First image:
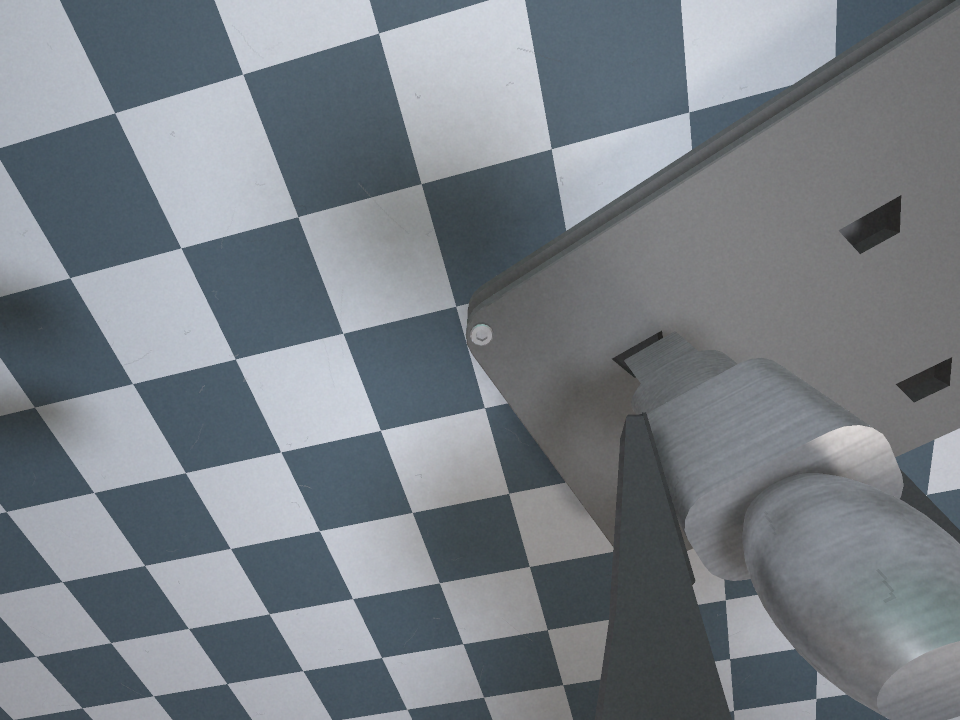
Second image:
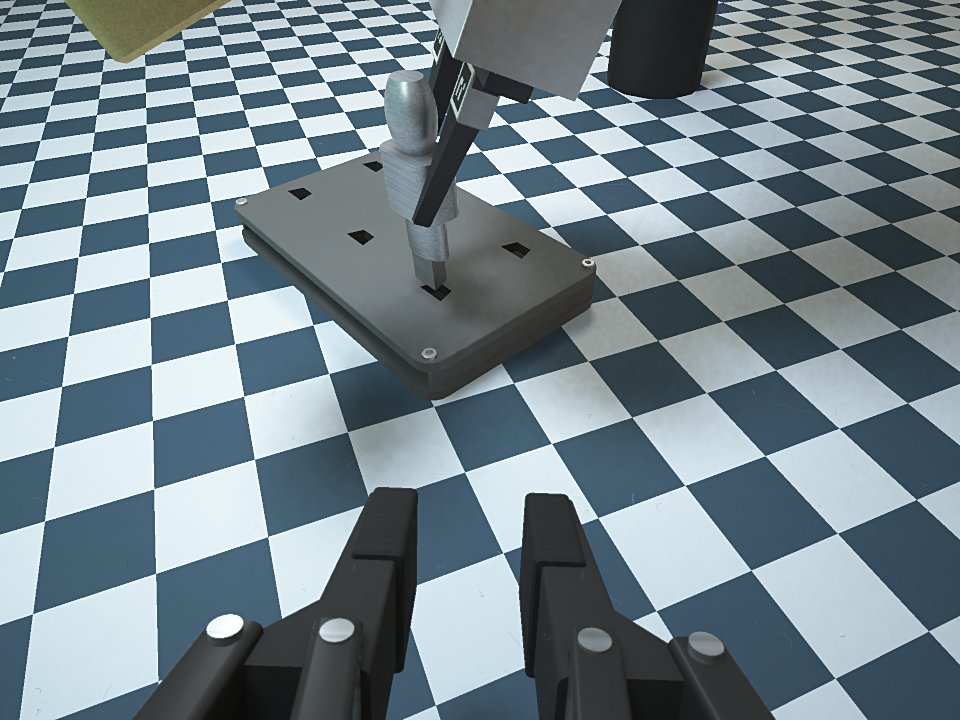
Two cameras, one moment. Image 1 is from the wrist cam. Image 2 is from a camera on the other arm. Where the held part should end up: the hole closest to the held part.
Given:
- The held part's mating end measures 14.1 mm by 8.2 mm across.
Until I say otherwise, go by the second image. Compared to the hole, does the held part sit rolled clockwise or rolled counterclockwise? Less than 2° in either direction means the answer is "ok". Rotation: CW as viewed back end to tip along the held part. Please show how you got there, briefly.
Across its tip, its midline runs from [425, 283] to [440, 276]
Matched to the hole, that would run from [425, 284] to [439, 276]
So it's rolled about 1° clockwise
Answer: ok
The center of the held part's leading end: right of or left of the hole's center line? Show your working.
Tip at [433, 280], hole at [437, 290]
Gap along the axis ≈ 4.2 mm
Pushed straight in, it lands at [433, 288]
Its miss has a component of 3.9 px left
Scale that way ≈ 2.3 px/mm
Offset = 3.9 / 2.3 = 1.7 mm
Answer: Left
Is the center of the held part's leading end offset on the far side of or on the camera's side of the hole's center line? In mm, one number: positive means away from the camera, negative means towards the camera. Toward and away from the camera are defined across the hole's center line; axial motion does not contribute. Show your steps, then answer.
The second image: tip at [433, 280], hole at [437, 290]
The first image: tip at [655, 358], hole at [643, 357]
Let g be the gap along the axis, d the offset away from the second image's camera, and s the offset to the right in the second image
s ≈ -1.7 mm
In the second image it looks 4.3 mm out along the axis: 0.81 g + 0.59 d = 4.3
In the first image it looks 2.3 mm across the axis (right is positive): 0.76 d - 0.65 s = 2.3
Solving: g = 4.2 mm, d = 1.6 mm
Answer: 1.6
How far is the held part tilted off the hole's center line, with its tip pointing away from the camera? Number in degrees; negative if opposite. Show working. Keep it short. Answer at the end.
Tip at [433, 280]
50 mm back along its center line: [418, 171]
If it were straight, that would be at [424, 171]
The difference has a component of 0.7 px away from the camera
At about 1.2 px/mm, that's 0.7 / 1.2 = 0.6 mm
Its back end leans asin(0.6 / 50) = 1° that way, so its tip points towards the camera
Answer: -1
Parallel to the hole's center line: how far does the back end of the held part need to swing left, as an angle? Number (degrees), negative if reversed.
-3
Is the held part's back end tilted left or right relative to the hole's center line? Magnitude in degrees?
Left, 3°
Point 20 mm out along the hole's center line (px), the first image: [669, 393]
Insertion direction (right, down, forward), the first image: [0.00, -0.41, 0.91]
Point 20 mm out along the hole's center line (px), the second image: [434, 250]
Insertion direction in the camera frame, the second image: [0.01, 0.73, 0.68]
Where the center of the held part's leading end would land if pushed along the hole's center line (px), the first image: [650, 351]
